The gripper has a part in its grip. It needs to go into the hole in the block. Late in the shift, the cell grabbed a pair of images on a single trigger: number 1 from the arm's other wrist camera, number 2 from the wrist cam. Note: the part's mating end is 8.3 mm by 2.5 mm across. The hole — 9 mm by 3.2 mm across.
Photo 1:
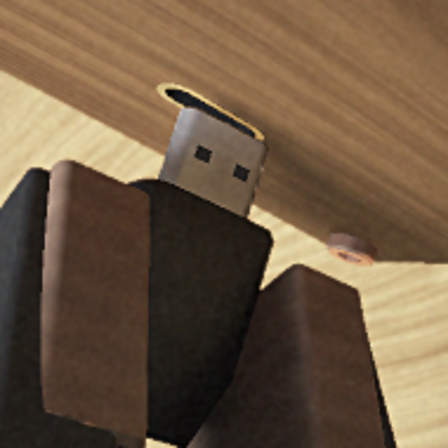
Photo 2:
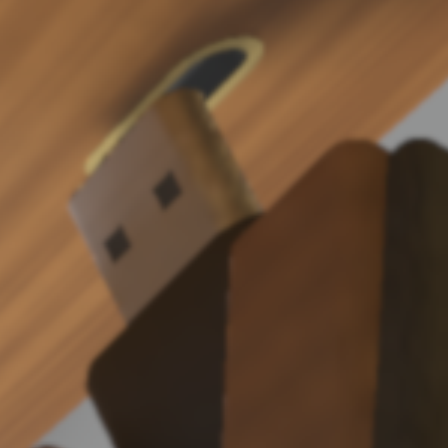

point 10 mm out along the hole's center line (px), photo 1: (168, 221)
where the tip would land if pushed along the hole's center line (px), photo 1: (233, 108)
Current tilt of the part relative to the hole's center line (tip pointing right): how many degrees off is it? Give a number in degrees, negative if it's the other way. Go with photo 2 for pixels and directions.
-1
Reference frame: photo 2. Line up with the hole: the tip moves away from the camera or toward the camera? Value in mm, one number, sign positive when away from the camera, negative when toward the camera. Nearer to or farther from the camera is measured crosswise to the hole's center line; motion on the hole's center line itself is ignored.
2.6
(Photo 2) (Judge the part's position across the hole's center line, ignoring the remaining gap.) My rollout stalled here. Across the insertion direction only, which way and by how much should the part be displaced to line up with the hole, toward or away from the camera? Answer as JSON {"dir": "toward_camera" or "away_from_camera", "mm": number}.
{"dir": "away_from_camera", "mm": 2.6}
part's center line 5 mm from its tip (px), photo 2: (183, 252)
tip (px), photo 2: (130, 148)
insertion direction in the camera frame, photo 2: [-0.44, -0.86, 0.25]
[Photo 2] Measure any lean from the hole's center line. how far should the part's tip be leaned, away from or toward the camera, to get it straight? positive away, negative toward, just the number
-3°
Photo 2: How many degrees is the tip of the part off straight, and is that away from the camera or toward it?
3°, away from the camera
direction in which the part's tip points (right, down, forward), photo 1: [0.30, -0.93, 0.20]
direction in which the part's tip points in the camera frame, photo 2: [-0.45, -0.84, 0.30]
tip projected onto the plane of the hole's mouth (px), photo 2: (112, 110)
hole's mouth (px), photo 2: (172, 110)
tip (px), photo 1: (226, 127)
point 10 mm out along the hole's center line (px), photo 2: (275, 317)
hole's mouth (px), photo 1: (211, 113)
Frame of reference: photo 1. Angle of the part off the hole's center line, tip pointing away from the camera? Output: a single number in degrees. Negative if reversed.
0
